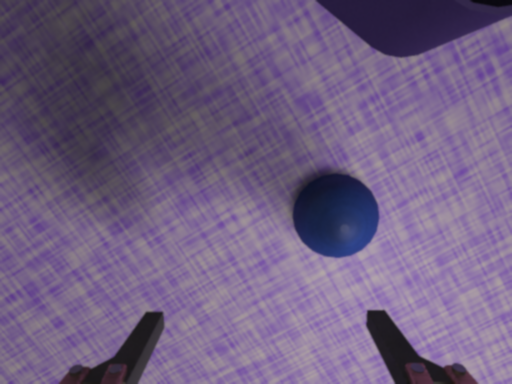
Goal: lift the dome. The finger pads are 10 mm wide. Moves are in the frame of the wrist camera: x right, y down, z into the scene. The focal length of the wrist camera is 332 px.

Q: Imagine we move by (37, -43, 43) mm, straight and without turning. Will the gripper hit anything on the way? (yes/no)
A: no
